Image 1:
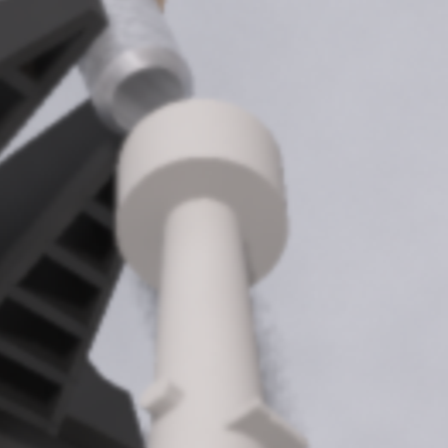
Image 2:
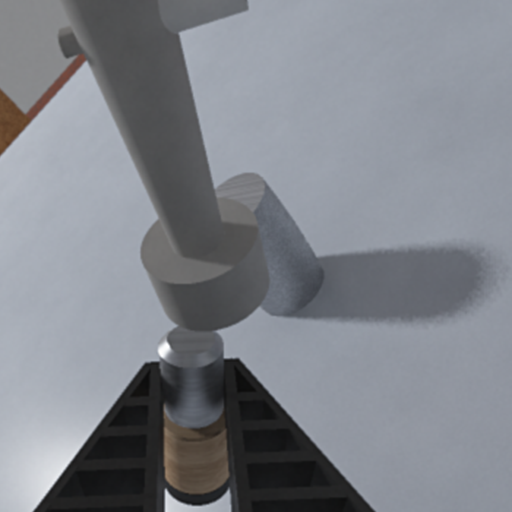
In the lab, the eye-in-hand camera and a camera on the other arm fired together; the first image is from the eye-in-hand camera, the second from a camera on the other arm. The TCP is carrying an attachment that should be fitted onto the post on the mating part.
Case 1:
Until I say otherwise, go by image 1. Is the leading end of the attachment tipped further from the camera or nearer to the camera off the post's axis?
Further
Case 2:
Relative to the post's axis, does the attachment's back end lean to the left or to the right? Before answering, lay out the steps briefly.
Leading end at (200, 171)
30 mm back along its center line: (205, 321)
If it were straight, that would be at (275, 327)
The difference has a component of 60.1 px to the left
At about 8.71 px/mm, that's 60.1 / 8.71 = 6.9 mm
Its back end leans asin(6.9 / 30) = 13° that way, so its leading end points to the right
Answer: Left
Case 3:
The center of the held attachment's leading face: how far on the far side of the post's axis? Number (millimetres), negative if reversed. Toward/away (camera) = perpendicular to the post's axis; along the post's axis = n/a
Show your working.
Image 1: leading end at (200, 171), post at (147, 100)
Image 2: leading end at (214, 289), post at (190, 338)
Let g be the gap along the axis, d the offset away from image 1's camera, and s the offset to the right in image 1
s ≈ 2.3 mm
In image 1 it looks 10.7 mm out along the axis: 0.6 g + 0.8 d - 0.01 s = 10.7
In image 2 it looks 9.2 mm out along the axis: 0.76 g - 0.25 d + 0.61 s = 9.2
Solving: g = 11.8 mm, d = 4.6 mm
Answer: 4.6
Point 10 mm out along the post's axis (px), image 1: (168, 145)
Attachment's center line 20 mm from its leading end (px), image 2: (186, 205)
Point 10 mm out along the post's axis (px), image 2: (188, 299)
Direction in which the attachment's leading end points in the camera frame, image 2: [0.26, 0.54, 0.80]
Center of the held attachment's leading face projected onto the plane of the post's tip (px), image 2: (215, 336)
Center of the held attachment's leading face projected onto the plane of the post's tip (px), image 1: (175, 118)
